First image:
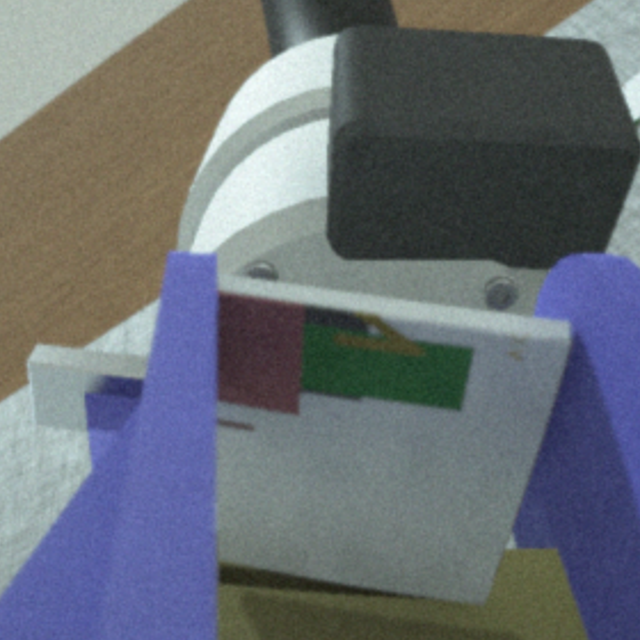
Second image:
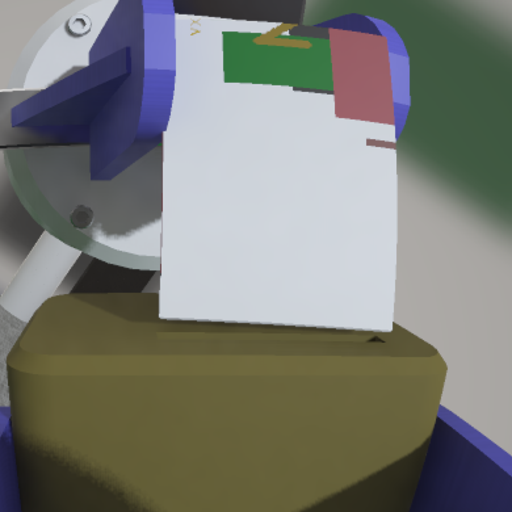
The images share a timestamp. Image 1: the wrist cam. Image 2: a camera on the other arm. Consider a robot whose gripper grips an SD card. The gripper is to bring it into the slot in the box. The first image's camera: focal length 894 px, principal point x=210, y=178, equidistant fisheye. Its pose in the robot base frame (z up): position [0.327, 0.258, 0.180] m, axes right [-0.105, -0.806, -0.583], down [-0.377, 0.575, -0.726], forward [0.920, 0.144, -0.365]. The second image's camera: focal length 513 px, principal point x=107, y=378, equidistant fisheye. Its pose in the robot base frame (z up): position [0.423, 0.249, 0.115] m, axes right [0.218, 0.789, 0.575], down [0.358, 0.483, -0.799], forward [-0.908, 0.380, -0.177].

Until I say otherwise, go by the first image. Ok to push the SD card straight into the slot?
No. Tilt the SD card's back end 10° away from the camera, pivoting on its leading end. Twist it 8° counterclockwise, as seen from its back end. Then push it straight in.

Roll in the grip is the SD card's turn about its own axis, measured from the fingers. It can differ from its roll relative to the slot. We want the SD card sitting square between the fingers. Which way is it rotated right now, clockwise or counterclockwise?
Right now it's rotated clockwise, by 16°.

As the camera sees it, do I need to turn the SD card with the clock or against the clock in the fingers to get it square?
against

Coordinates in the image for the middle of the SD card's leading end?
x=352, y=576

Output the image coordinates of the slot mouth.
x=352, y=585

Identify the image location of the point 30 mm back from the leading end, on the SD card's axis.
x=387, y=329

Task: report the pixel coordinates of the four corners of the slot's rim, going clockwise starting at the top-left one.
x=219, y=564, x=482, y=581, x=485, y=600, x=216, y=583

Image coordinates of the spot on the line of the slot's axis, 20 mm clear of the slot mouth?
x=379, y=412

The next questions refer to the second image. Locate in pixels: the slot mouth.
x=276, y=336

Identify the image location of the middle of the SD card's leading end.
x=278, y=324

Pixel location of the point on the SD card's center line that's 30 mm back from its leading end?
x=277, y=42

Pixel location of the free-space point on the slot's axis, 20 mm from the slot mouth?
x=287, y=134

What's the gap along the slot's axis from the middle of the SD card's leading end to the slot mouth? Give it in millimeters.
1.3 mm

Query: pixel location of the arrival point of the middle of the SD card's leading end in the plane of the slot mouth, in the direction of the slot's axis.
x=277, y=336

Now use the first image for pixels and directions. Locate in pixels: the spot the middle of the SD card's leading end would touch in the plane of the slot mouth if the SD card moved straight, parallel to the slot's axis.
x=351, y=585
